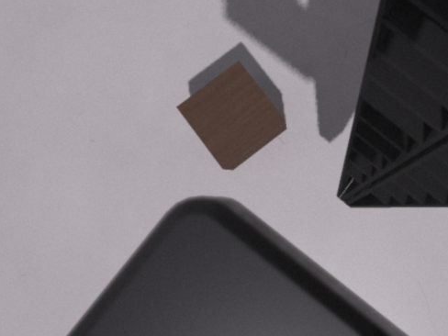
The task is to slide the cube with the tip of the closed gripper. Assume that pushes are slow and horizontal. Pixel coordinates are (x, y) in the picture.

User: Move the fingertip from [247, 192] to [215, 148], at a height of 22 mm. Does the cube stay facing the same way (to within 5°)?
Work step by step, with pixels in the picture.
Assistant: In the picture, it goes mostly up.
The center of mass is at [235, 118].
The push's line passes left of the center of mass.
Pushing up, left of the center of mass, turns it clockwise.
Answer: No
